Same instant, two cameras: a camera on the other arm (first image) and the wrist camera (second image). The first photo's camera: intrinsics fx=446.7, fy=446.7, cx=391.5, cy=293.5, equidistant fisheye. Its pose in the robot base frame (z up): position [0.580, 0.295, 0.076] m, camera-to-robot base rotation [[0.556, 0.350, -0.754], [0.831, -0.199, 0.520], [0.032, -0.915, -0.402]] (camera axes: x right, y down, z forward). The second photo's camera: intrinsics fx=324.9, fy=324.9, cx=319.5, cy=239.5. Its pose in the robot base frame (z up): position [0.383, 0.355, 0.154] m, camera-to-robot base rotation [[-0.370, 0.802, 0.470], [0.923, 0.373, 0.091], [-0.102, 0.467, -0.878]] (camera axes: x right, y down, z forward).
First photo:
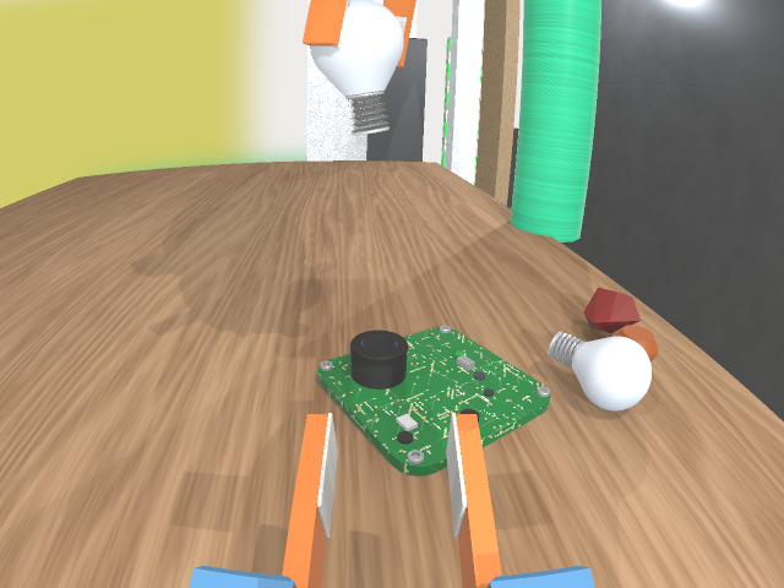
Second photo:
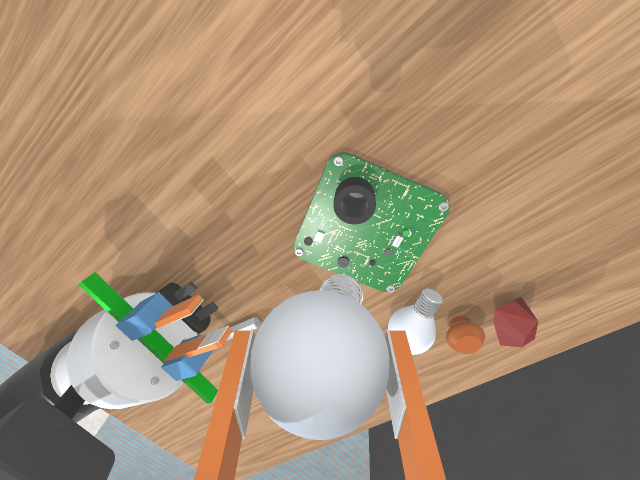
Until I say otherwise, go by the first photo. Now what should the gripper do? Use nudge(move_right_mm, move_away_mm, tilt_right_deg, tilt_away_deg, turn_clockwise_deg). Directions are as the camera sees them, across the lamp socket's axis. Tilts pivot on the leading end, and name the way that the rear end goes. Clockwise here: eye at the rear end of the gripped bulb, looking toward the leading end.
nudge(4.8, 0.9, 10, 1, 0)
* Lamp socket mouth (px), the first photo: [379, 343]
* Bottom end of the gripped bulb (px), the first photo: [370, 132]
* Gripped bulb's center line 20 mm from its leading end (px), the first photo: [362, 76]
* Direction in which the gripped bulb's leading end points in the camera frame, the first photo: [0.14, 0.90, 0.42]
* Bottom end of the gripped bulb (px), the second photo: [341, 292]
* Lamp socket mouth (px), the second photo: [354, 205]
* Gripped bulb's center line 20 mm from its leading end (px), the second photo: [330, 328]
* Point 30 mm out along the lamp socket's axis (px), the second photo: [353, 229]
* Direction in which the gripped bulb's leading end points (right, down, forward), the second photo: [0.22, -0.34, 0.91]
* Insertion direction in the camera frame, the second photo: [0.10, -0.47, 0.88]
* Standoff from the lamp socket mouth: 84.4 mm
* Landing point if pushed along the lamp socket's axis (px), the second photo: [348, 199]
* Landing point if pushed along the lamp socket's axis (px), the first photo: [367, 344]
